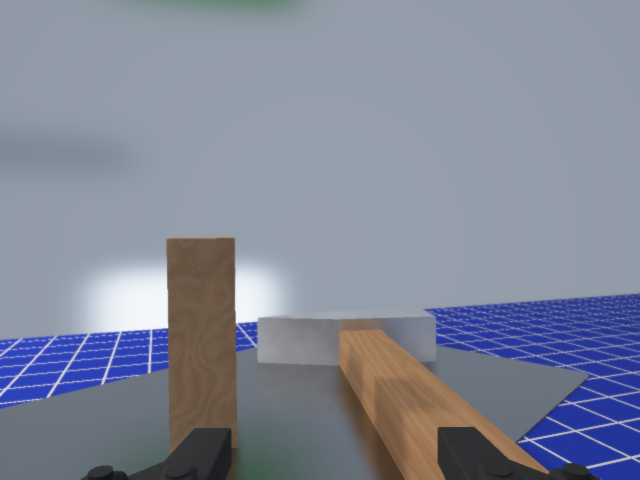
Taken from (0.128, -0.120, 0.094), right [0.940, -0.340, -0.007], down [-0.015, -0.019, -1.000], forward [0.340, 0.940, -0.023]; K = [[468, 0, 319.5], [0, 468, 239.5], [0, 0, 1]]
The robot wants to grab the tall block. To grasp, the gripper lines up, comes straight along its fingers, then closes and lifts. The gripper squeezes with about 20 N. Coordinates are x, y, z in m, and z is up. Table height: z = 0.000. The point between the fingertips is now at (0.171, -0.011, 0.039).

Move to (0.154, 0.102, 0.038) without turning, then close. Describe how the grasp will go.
It's held firmly, and lifts cleanly.
